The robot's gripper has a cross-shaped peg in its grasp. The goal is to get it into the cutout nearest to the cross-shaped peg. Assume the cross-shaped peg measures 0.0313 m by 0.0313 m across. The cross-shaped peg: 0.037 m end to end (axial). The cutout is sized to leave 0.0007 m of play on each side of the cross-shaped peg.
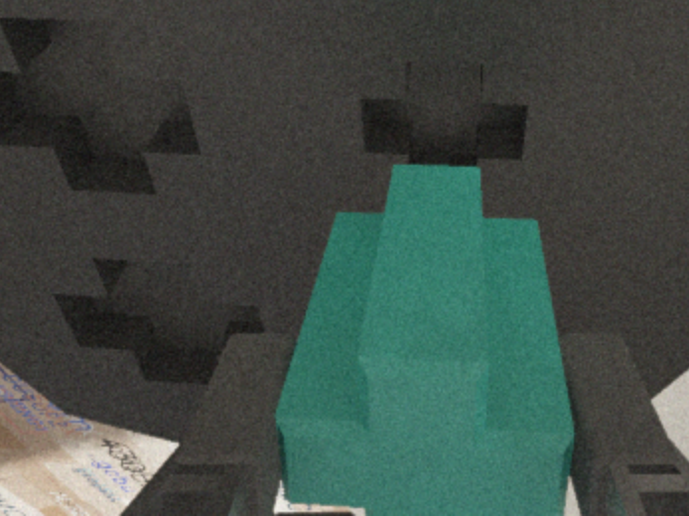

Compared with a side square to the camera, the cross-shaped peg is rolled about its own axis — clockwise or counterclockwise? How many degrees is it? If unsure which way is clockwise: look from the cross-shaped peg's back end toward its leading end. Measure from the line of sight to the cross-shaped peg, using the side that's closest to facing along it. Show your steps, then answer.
Across its leading end, its midline runs from [347, 240] to [525, 248]
Square to the camera, that would run from [347, 238] to [525, 251]
So it's rolled about 2° counterclockwise
Answer: Counterclockwise, 2 degrees
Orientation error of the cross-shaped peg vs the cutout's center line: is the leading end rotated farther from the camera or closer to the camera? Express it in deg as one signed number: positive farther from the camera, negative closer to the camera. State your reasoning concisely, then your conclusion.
Leading end at [436, 244]
30 mm back along its center line: [425, 414]
If it were straight, that would be at [423, 444]
The difference has a component of 24.8 px closer to the camera
At about 4.23 px/mm, that's 24.8 / 4.23 = 5.9 mm
Its back end leans asin(5.9 / 30) = 11° that way, so its leading end points farther from the camera
Answer: 11
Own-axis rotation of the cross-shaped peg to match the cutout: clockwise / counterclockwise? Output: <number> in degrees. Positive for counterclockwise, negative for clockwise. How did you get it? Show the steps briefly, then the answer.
Across its leading end, its midline runs from [347, 240] to [525, 248]
Matched to the cutout, that would run from [347, 240] to [525, 249]
So it's rolled about 1° counterclockwise
Answer: -1
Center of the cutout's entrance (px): [442, 129]
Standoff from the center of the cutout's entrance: 28.4 mm
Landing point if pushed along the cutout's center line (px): [443, 130]
